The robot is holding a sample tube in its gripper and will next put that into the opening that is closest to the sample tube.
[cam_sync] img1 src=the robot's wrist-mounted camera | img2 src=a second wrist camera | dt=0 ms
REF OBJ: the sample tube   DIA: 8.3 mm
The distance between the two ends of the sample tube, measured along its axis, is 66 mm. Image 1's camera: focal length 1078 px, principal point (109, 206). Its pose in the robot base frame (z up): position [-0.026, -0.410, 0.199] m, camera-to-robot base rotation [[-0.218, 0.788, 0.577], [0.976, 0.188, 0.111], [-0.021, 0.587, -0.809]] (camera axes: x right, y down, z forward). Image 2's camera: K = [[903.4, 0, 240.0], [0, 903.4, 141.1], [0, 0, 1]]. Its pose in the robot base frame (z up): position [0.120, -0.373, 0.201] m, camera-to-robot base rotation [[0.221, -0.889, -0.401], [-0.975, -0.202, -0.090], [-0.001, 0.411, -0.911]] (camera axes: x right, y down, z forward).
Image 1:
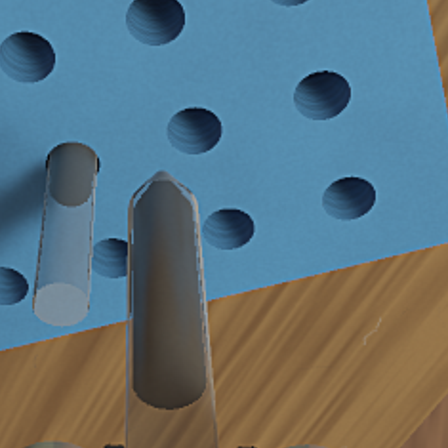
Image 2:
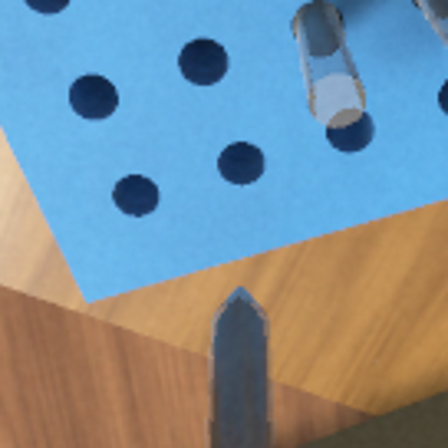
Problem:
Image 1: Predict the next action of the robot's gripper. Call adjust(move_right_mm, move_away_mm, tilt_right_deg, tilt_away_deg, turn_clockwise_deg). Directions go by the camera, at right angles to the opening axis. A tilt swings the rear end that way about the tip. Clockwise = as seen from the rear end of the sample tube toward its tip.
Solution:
adjust(-0.2, 0.0, 0, 3, 0)
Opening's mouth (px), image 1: (155, 19)
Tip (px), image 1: (161, 177)
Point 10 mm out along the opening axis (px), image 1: (156, 48)
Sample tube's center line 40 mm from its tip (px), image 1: (169, 401)
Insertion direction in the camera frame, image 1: [0.02, -0.59, 0.81]
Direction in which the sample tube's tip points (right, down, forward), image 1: [0.02, -0.54, 0.84]
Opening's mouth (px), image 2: (241, 163)
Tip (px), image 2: (240, 292)
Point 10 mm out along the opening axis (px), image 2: (241, 187)
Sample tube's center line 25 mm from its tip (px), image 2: (240, 415)
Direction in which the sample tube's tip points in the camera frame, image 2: [0.00, -0.46, 0.89]
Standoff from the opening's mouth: 43.9 mm
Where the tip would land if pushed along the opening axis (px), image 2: (240, 163)
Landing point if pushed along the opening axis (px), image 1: (156, 19)
